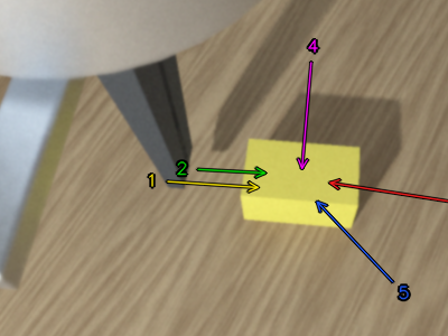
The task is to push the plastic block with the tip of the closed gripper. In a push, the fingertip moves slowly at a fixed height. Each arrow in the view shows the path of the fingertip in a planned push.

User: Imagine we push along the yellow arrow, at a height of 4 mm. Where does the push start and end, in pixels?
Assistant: From [167, 181] to [257, 187]

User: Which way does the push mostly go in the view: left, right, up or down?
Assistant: right

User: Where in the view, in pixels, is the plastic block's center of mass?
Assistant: [300, 184]

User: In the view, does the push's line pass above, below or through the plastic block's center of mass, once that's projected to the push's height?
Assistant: Through it

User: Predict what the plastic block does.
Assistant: It slides along with almost no turn.
